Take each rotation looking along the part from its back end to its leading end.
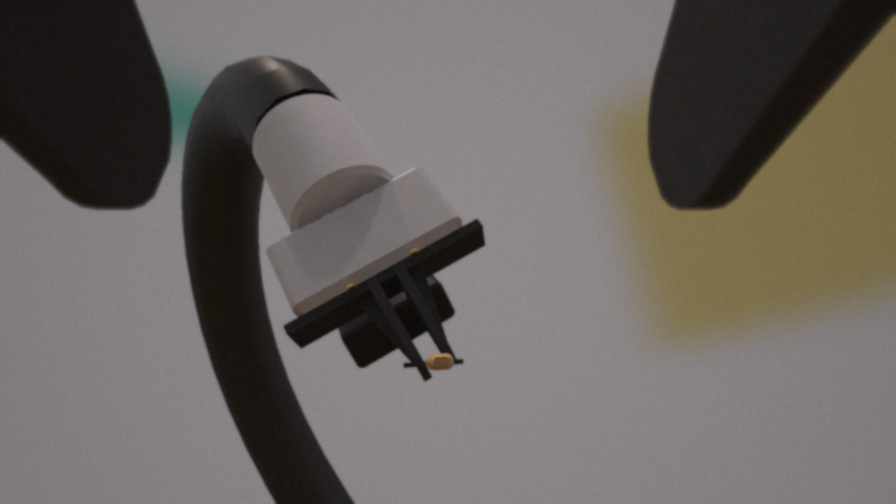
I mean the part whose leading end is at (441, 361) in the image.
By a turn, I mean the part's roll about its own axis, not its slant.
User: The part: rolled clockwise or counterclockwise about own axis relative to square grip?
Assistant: counterclockwise
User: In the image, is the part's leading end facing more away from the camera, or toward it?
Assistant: toward
